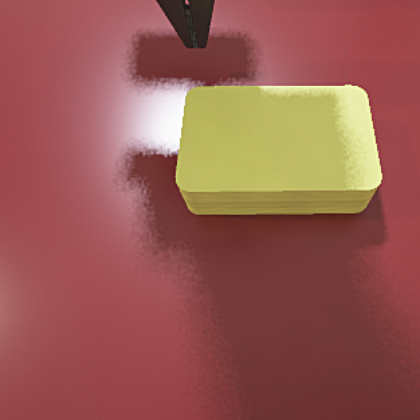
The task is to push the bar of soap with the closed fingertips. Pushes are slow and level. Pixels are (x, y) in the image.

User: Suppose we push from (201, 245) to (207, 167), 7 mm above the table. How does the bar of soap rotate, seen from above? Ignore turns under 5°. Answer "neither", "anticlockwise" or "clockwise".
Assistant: clockwise
